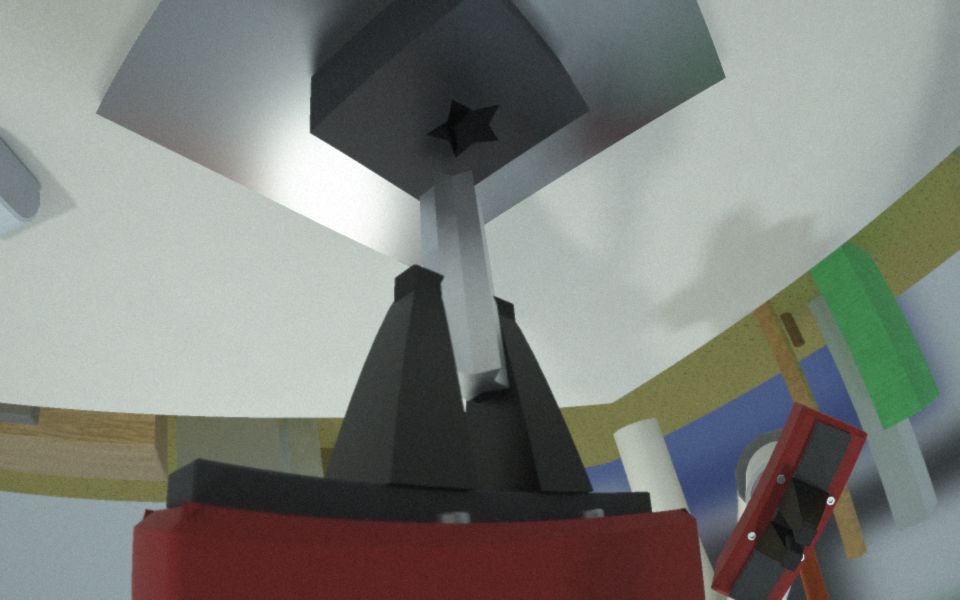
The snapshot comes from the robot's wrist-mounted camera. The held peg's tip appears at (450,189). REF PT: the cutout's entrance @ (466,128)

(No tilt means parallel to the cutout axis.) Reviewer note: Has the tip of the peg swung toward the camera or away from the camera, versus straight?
The tip has swung 5° away from the camera.

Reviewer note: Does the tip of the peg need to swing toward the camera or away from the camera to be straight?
The tip needs to swing 5° toward the camera.

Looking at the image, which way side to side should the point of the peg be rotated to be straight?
Left

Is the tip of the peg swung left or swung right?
It's swung right.

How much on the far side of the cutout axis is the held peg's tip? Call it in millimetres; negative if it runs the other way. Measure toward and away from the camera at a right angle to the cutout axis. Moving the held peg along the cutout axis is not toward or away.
12.0

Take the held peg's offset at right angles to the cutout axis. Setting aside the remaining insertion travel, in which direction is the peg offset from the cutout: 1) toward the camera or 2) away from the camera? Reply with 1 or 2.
2

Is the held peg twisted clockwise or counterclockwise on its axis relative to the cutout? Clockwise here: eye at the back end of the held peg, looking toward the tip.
Counterclockwise

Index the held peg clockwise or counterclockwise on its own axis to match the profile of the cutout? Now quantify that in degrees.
Clockwise, 10°
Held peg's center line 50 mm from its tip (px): (469,363)
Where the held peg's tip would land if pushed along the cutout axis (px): (445,168)
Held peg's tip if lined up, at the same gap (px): (473,148)
